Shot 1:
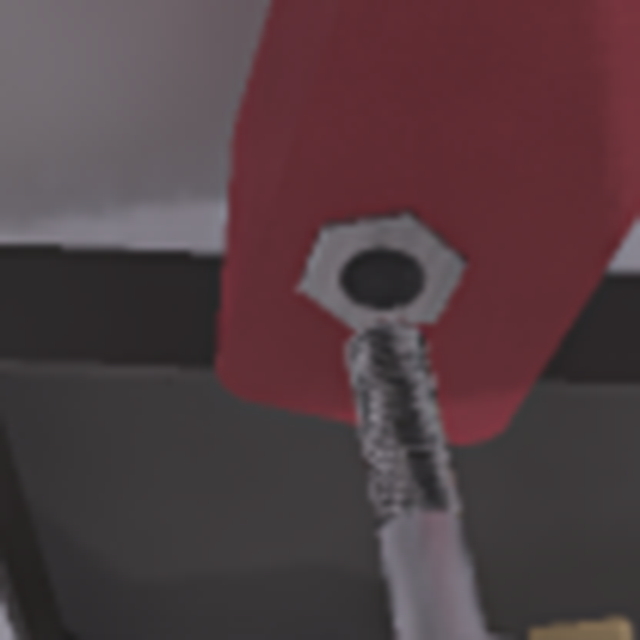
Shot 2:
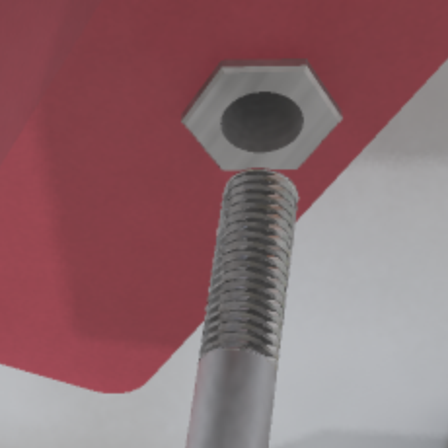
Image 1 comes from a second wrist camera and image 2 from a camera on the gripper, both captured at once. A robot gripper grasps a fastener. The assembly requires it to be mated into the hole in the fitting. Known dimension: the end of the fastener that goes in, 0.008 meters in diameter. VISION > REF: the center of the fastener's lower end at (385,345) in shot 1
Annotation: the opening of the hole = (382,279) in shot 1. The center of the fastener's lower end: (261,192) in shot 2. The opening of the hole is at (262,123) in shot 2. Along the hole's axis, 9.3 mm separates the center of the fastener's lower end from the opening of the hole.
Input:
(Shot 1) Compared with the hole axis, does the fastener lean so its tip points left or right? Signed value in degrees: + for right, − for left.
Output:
-8
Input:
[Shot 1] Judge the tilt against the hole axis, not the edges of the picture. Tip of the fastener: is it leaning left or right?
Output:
Left.
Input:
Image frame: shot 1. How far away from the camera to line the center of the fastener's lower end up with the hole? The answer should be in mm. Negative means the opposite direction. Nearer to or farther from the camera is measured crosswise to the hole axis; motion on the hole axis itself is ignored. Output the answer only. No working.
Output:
+0.6
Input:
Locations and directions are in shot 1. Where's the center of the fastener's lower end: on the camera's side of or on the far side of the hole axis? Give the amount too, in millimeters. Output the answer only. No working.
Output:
0.6 mm to the camera's side
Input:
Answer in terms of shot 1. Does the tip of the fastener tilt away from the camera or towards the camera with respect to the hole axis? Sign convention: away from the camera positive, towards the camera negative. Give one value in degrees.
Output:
+1
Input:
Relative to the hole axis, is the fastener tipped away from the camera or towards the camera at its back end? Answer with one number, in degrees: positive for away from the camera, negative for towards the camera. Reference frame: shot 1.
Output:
-1
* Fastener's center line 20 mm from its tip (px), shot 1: (416,506)
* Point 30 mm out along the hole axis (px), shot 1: (382,520)
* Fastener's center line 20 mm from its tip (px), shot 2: (240,345)
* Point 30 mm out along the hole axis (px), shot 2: (274,351)
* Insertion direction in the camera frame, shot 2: [-0.02, -0.88, 0.47]
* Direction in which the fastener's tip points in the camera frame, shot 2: [0.12, -0.87, 0.47]
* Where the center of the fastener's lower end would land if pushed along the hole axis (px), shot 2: (258,126)
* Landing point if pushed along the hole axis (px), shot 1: (385,275)
